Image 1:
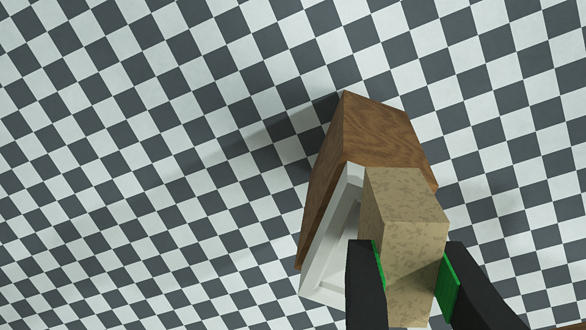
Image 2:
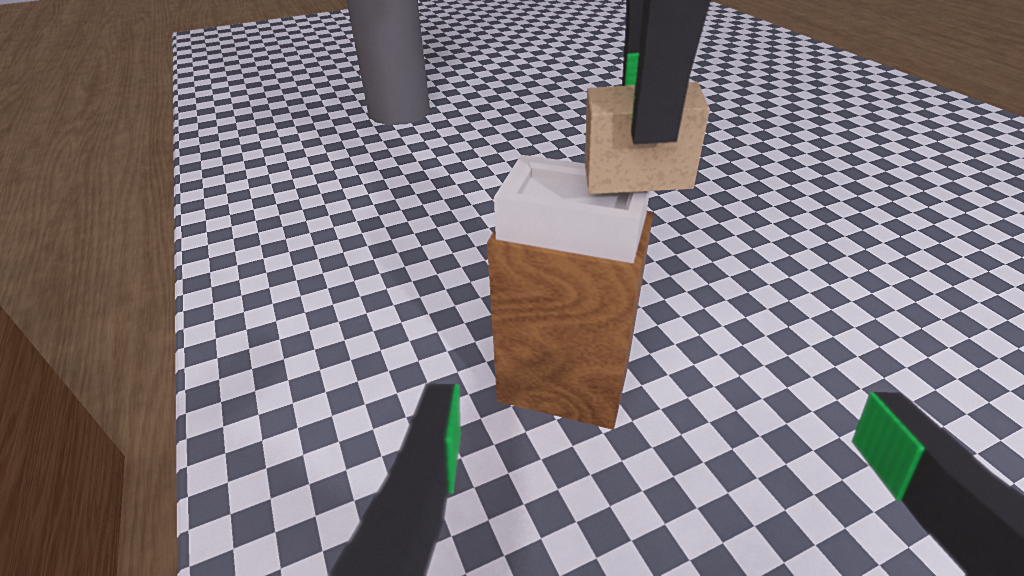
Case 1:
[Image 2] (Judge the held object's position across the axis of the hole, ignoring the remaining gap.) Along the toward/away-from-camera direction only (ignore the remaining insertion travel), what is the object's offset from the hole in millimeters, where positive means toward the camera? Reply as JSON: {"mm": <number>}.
{"mm": 1.3}

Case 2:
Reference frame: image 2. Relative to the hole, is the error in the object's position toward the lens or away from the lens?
Toward the lens

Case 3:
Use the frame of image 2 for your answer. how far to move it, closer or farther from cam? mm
farther, 1.3 mm

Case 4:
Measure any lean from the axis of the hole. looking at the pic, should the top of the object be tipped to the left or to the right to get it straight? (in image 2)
right

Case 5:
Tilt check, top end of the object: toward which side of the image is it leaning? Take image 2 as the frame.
Left

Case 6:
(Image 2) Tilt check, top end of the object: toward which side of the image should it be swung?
Right

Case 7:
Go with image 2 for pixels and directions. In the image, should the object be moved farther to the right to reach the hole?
No

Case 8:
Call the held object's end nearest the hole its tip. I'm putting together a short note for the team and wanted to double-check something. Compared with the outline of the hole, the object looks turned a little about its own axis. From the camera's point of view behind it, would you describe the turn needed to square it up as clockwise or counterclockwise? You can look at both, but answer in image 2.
Clockwise

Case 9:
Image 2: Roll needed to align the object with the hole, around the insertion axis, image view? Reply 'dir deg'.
cw 17.1

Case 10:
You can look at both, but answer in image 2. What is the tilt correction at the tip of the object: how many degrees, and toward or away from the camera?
6.8° toward the camera

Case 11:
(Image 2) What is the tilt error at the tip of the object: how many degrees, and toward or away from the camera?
6.8° away from the camera

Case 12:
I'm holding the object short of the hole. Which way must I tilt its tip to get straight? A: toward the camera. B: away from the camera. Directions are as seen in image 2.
A
